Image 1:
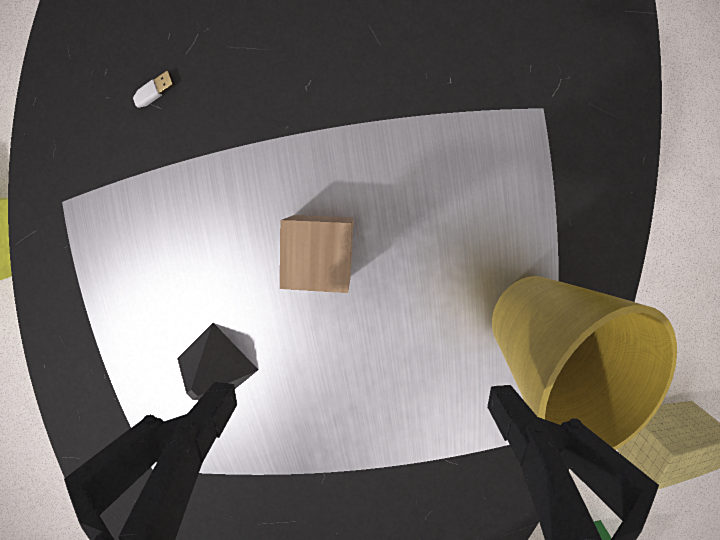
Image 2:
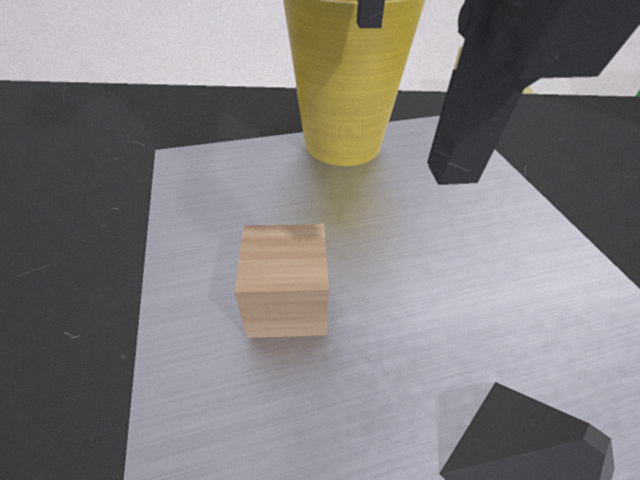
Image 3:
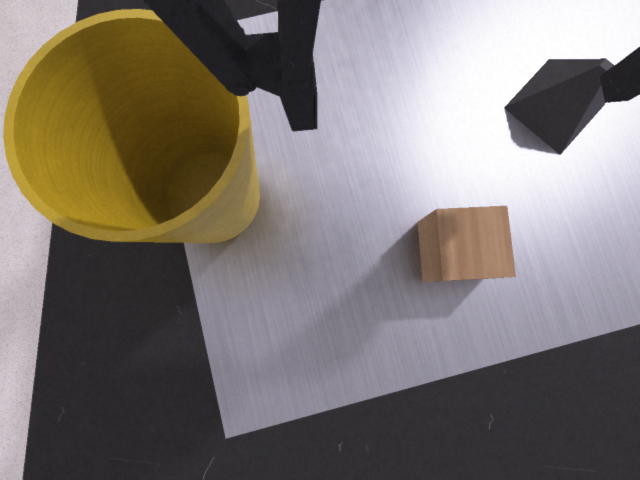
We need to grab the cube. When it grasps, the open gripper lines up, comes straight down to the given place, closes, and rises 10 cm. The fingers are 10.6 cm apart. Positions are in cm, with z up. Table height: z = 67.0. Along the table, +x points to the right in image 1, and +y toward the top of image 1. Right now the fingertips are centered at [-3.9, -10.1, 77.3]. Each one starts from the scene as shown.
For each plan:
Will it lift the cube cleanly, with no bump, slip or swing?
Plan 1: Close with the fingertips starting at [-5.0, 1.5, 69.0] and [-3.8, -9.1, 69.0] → No.
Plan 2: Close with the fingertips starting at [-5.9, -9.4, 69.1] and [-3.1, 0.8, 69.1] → No.
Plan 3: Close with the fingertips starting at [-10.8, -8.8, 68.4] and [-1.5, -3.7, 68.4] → Yes.
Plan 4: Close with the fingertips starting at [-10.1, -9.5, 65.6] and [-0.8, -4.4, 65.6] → No.
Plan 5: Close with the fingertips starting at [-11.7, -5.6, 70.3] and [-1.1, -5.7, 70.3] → Yes.
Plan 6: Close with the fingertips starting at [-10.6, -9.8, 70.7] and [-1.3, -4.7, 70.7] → No.
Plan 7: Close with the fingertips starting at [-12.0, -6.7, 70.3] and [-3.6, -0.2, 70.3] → No.
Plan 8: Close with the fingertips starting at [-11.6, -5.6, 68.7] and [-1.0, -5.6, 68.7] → Yes.
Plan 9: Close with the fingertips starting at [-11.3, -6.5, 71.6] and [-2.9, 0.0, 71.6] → No.
